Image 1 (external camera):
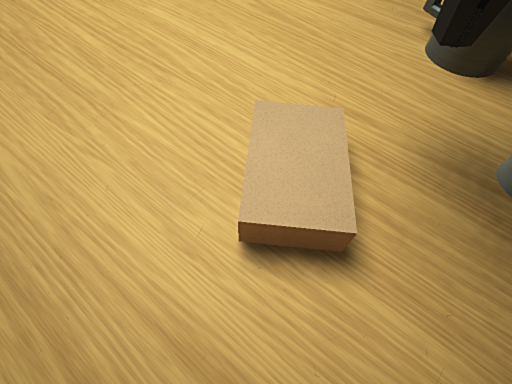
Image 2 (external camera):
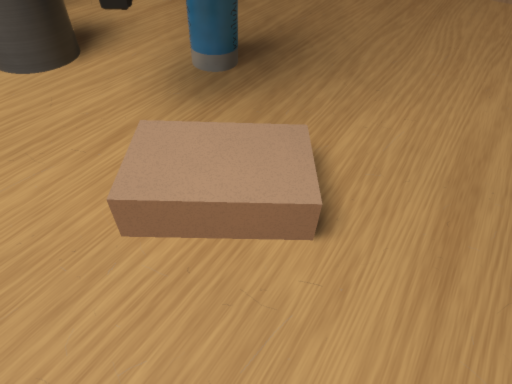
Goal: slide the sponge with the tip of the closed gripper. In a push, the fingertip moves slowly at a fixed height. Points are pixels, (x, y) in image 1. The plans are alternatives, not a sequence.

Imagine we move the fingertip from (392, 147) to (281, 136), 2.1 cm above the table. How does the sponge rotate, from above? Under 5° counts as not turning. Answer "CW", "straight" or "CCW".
CCW

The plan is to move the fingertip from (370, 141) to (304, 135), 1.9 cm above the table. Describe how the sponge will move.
It slides, and turns counterclockwise by about 25° (seen from above).

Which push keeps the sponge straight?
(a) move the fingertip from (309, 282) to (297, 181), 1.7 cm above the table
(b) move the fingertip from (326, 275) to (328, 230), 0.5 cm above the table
(a)

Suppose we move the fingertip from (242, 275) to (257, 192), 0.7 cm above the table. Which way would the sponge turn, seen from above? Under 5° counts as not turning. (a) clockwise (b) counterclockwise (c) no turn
a

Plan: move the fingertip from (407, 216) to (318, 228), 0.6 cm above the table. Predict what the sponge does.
It slides, and turns clockwise by about 25° (seen from above).

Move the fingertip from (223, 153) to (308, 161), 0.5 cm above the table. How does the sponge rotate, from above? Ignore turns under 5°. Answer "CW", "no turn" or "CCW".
CW

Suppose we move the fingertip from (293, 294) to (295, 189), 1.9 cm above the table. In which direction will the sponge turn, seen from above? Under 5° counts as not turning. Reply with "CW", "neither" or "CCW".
neither

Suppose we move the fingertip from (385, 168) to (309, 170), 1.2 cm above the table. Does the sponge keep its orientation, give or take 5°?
Yes.

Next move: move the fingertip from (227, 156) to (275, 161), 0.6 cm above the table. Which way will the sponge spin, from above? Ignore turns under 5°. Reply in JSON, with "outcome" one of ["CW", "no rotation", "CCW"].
{"outcome": "CW"}

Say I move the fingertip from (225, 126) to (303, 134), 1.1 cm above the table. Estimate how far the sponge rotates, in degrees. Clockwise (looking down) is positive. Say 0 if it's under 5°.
37

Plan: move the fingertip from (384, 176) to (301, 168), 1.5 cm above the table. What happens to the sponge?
It slides along with almost no turn.

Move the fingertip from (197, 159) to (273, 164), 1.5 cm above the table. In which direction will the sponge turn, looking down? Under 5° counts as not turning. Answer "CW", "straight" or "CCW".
straight

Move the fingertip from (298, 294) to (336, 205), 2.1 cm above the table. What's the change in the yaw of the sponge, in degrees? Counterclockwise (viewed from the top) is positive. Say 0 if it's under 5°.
16

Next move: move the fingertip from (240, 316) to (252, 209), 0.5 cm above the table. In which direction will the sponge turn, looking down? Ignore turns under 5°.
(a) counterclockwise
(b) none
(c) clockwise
c
